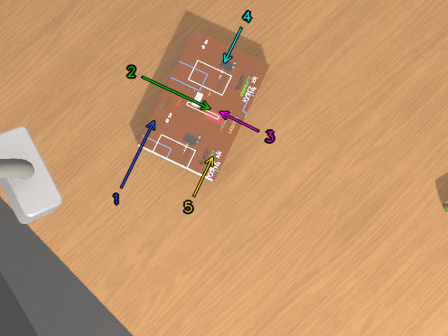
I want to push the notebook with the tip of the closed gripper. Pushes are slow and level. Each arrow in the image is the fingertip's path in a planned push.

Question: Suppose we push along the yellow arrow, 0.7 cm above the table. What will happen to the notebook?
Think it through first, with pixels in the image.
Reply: The push goes from (194, 195) to (212, 157).
In the image, it goes mostly up.
The center of mass is at (204, 105).
The push's line passes right of the center of mass.
Pushing up, right of the center of mass, turns it counterclockwise.
Answer: It slides, and turns counterclockwise by about 10° (seen from above).
